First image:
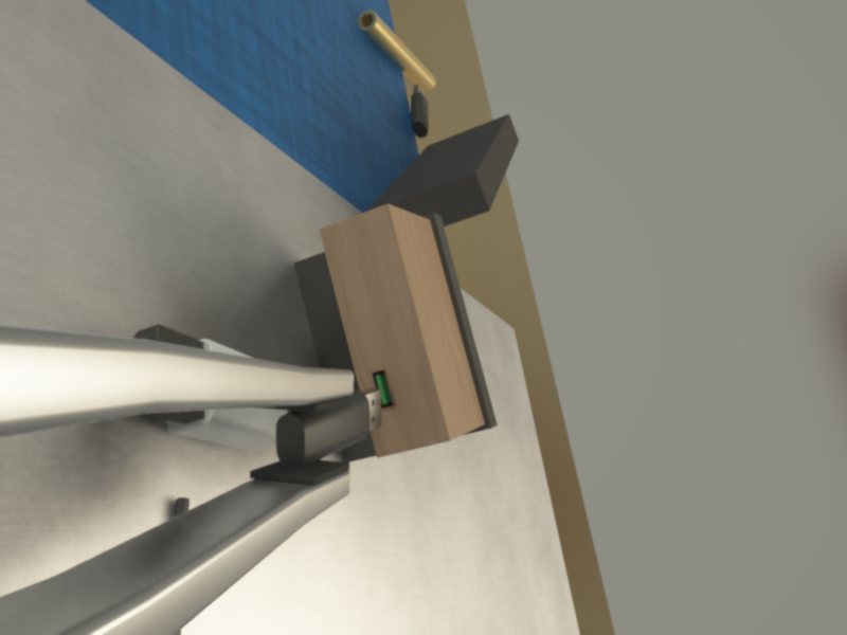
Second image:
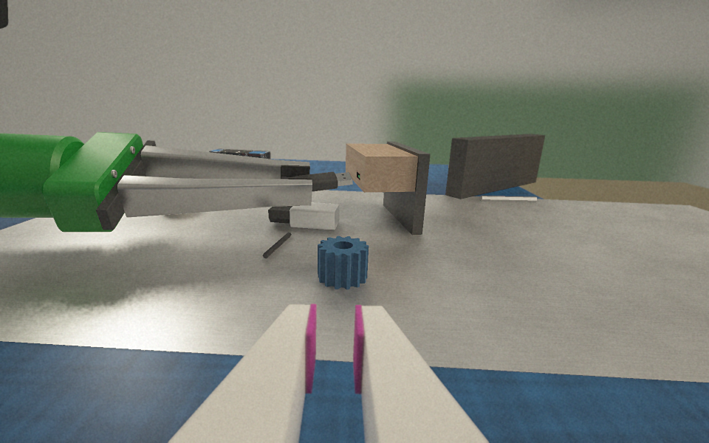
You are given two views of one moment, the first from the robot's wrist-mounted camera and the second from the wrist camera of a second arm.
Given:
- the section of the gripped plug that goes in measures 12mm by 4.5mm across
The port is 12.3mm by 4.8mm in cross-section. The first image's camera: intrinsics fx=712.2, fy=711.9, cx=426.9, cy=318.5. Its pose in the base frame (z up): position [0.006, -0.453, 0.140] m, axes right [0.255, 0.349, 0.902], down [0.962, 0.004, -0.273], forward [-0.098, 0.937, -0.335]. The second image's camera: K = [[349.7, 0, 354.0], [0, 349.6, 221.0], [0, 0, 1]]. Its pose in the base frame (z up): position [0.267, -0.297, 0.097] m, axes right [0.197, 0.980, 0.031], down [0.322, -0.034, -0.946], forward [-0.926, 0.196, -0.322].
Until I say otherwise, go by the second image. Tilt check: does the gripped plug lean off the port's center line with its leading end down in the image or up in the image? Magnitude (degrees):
6 deg up
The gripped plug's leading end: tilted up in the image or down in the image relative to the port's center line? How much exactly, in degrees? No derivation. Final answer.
6 deg up
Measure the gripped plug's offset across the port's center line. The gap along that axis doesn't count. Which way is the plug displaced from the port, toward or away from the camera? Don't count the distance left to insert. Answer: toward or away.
toward
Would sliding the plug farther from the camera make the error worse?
No
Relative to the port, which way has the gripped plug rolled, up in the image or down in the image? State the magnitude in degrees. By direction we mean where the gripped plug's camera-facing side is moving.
17 deg down
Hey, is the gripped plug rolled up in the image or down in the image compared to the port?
Down
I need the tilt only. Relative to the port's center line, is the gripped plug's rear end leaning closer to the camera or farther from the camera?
Closer
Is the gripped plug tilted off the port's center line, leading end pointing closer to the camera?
No
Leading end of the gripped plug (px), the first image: (375,406)
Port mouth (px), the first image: (382,389)
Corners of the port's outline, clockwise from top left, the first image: (371,372), (384,369), (393,405), (380,409)
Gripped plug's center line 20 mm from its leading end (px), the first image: (342,420)
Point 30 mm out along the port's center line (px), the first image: (340,398)
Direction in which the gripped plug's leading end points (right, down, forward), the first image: [0.42, -0.08, 0.91]
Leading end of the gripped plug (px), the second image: (350,178)
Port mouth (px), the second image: (358,175)
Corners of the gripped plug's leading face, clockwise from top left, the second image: (348,171), (352,179), (352,184), (348,176)
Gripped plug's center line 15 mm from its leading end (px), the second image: (331,180)
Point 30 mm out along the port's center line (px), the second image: (320,176)
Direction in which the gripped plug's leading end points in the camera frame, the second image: [0.96, -0.14, 0.22]
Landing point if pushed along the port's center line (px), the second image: (359,178)
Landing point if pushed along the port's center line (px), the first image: (384,404)
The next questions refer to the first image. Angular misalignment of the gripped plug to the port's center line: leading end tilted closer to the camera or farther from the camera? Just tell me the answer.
Closer
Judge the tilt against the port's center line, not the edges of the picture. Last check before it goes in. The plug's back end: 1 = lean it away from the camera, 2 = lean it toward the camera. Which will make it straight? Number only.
2
